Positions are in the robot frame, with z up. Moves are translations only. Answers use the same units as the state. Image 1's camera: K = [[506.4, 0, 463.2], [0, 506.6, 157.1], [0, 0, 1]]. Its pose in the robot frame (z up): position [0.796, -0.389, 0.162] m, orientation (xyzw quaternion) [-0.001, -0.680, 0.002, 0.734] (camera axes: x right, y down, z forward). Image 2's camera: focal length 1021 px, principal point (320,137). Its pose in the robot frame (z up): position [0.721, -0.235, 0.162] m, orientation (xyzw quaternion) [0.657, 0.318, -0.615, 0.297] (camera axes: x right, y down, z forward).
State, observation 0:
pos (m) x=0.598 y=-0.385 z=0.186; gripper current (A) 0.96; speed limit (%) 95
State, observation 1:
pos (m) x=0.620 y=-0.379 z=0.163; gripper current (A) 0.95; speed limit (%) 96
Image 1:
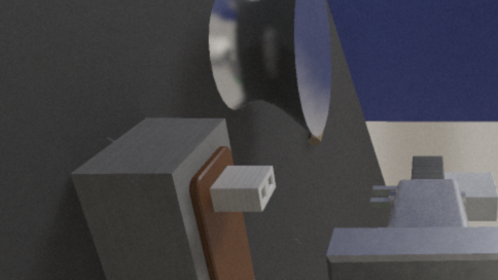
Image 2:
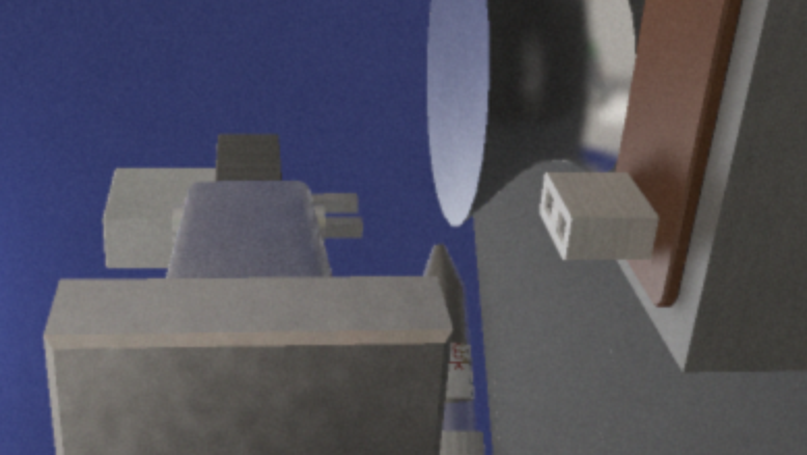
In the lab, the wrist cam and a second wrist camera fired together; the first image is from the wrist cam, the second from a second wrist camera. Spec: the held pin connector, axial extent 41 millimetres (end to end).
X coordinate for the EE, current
0.620
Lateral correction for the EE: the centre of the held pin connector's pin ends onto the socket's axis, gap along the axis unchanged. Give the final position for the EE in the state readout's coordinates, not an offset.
x=0.618 y=-0.382 z=0.163
